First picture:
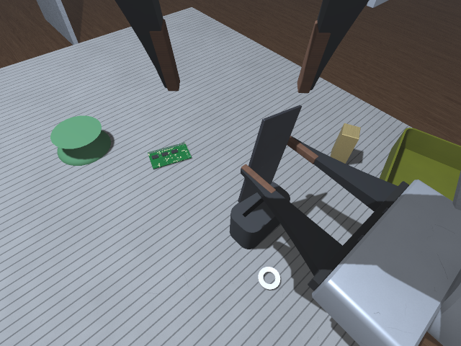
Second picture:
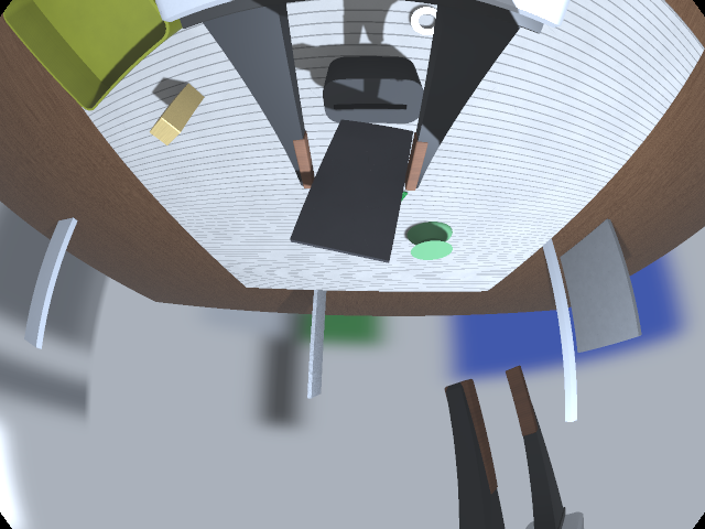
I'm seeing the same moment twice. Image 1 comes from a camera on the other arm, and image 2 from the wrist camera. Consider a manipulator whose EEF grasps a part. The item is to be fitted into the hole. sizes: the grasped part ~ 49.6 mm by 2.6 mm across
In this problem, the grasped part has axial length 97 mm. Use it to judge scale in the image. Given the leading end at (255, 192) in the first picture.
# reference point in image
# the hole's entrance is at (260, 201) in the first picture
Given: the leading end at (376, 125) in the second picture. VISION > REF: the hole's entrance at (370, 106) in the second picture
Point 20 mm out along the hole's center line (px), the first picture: (262, 191)
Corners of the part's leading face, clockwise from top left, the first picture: (237, 201), (269, 182), (271, 183), (239, 203)
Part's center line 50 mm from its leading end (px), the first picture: (268, 156)
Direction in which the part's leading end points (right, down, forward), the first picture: [-0.18, 0.72, 0.67]
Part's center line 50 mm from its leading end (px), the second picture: (360, 177)
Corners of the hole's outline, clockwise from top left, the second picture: (333, 104), (406, 104), (406, 109), (334, 109)
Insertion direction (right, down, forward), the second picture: [0.03, -0.92, 0.40]
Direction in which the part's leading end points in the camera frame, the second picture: [0.24, -0.90, 0.37]
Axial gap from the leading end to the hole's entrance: 16.2 mm
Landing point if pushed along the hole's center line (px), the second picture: (376, 112)
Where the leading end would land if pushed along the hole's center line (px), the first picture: (253, 200)
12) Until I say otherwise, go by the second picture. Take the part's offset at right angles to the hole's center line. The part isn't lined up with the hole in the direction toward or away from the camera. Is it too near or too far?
Too far
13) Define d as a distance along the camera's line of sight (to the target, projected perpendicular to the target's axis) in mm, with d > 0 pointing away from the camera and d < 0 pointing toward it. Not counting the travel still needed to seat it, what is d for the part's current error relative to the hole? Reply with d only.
6.0
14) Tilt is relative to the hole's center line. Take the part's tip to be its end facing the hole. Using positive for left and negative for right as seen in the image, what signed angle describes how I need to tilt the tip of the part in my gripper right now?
12°
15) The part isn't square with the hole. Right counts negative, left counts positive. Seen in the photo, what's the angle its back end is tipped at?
12°
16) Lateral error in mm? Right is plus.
3.9 mm
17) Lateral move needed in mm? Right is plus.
-3.9 mm
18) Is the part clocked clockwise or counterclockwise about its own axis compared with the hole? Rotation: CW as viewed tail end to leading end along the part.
Clockwise
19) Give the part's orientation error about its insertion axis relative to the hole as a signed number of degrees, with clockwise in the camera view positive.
2°
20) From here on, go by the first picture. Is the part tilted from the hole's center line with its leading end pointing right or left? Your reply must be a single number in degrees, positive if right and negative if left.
-6
